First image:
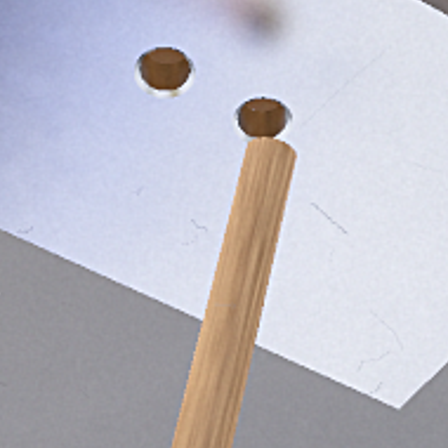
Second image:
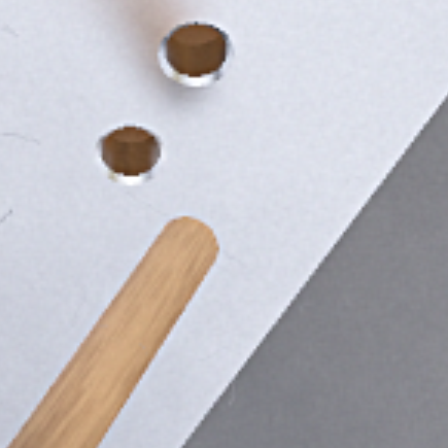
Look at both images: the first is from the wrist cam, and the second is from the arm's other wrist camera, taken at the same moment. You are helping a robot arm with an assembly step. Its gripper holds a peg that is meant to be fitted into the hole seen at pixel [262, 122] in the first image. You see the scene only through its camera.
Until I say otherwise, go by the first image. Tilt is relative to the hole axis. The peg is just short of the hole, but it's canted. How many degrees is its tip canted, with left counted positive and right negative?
-12.0°
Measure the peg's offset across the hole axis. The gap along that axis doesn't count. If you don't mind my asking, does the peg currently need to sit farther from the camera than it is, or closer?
farther
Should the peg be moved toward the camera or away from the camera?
away from the camera
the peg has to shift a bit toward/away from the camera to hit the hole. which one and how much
away, 6 mm
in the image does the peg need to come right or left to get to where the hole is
left
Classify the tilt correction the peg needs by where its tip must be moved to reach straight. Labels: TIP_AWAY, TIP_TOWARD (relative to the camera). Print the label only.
TIP_AWAY
